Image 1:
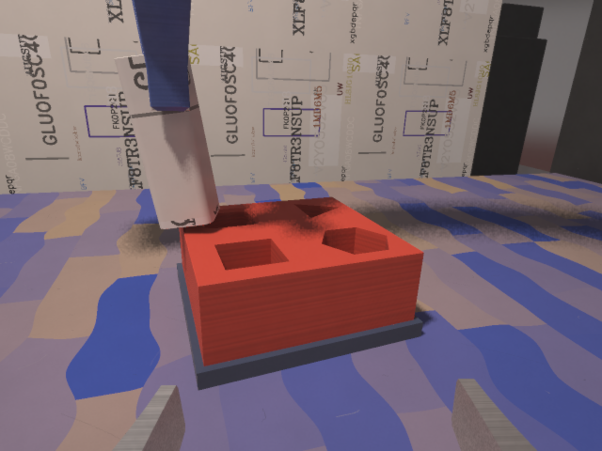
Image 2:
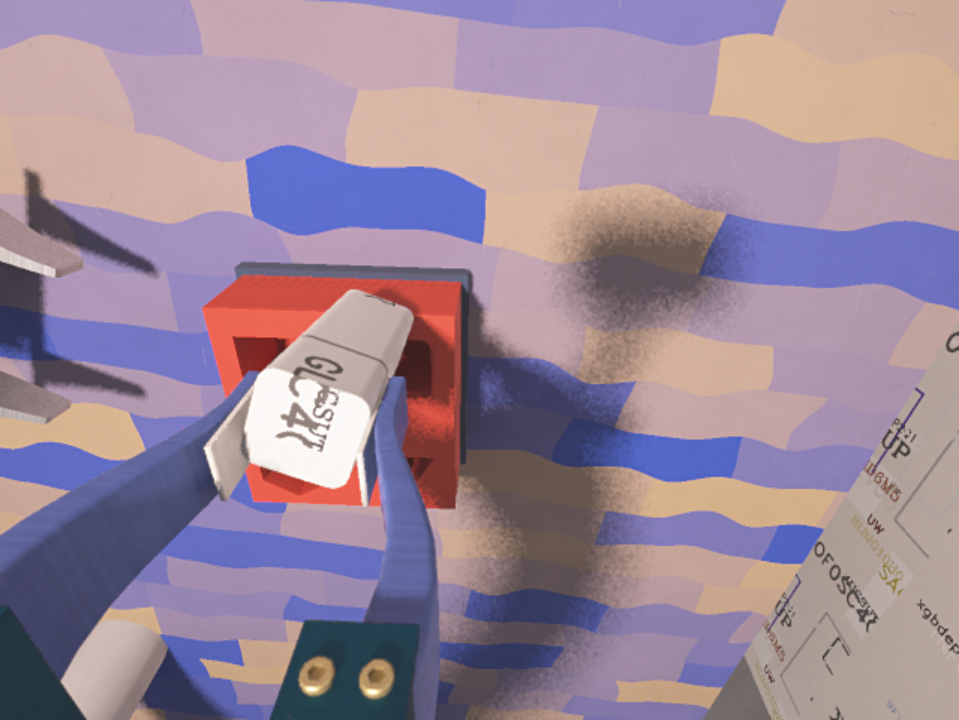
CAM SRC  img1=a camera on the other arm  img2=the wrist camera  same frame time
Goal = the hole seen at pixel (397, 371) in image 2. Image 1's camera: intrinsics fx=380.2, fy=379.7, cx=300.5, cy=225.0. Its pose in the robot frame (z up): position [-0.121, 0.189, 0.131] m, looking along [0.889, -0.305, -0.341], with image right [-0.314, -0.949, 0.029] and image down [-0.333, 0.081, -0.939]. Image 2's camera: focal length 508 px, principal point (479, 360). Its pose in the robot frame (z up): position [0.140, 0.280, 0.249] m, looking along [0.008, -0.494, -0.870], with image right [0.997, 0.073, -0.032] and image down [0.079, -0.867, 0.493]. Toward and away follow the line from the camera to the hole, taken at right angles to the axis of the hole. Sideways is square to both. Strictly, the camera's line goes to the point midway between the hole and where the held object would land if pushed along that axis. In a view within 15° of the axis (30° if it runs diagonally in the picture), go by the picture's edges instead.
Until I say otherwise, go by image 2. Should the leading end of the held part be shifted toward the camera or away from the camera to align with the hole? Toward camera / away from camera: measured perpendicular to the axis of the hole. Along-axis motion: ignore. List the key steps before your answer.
Image 2: leading end at (371, 330), hole at (397, 371)
Image 1: leading end at (191, 217), hole at (228, 217)
Let g be the gap along the axis, d the offset away from image 2's camera, and s the offset to the right in image 2
s ≈ -16.5 mm
In image 2 it looks -13.0 mm out along the axis: 0.54 g + 0.84 d + 0.06 s = -13.0
In image 1 it looks 0.6 mm out along the axis: 0.95 g - 0.07 d + 0.31 s = 0.6
Solving: g = 4.7 mm, d = -17.3 mm
Final answer: away
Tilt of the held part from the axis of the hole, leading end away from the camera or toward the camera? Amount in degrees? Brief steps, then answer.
If it were straight, the held part would be seen about 29° from end-on
It's seen about 22° from end-on
Its tail end leans 29 - 22 = 7° toward the camera, so its leading end points away from the camera
Final answer: 7° away
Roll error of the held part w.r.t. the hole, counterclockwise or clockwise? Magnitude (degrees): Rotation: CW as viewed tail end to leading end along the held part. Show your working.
Across its leading end, its midline runs from (337, 318) to (405, 342)
Matched to the hole, that would run from (336, 329) to (407, 331)
So it's rolled about 19° clockwise
Final answer: 19° clockwise
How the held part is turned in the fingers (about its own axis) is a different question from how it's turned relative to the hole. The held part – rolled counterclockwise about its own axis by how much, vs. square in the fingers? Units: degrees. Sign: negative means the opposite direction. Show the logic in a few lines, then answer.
Across its leading end, its midline runs from (337, 318) to (405, 342)
Square in the fingers, that would run from (336, 329) to (407, 331)
So it's rolled about 19° clockwise
Final answer: -19
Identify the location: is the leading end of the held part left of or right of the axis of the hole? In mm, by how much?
16.5 mm left
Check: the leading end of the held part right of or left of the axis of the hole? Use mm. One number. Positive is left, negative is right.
16.5
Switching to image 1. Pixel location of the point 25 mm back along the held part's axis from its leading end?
(181, 175)
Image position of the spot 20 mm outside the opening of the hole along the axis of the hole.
(226, 185)
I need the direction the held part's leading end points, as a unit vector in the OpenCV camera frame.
[0.11, 0.92, 0.37]
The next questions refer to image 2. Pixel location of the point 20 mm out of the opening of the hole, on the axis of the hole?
(388, 396)
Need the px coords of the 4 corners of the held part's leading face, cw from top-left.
(347, 285), (416, 311), (395, 373), (328, 349)
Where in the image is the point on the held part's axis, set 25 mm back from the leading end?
(357, 351)
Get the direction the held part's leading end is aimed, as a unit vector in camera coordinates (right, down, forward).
[0.01, -0.36, 0.93]
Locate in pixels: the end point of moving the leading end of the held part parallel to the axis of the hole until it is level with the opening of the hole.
(374, 325)
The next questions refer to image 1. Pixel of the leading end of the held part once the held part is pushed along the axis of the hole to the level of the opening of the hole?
(192, 225)
